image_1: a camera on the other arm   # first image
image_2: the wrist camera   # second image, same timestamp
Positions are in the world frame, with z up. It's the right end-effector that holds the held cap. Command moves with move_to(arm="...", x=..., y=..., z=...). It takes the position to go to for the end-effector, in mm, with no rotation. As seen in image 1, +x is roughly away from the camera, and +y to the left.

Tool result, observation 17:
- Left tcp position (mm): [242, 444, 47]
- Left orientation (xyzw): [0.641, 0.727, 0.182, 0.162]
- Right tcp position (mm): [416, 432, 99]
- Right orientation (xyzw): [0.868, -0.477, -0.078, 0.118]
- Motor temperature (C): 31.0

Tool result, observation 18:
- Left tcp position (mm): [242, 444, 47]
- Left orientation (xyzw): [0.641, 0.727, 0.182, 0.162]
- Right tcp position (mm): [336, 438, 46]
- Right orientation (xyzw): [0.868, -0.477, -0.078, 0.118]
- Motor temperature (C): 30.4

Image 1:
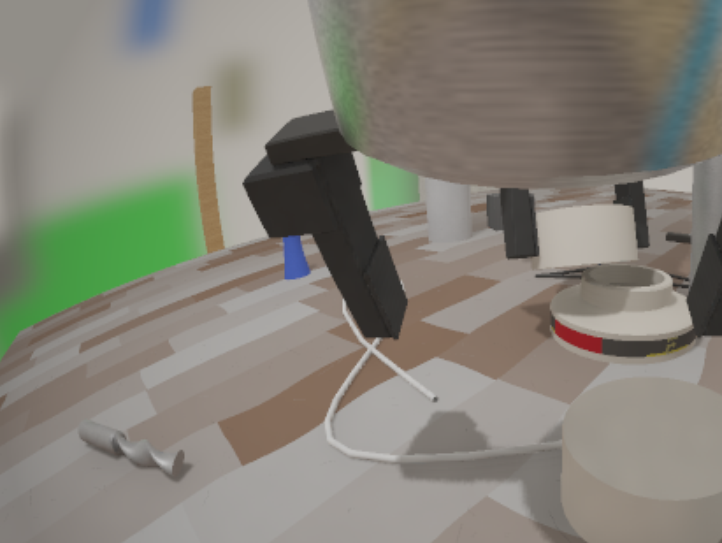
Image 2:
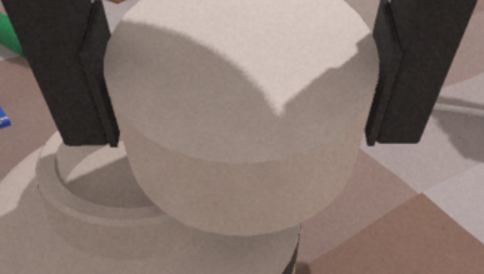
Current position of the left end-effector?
[242, 444, 47]
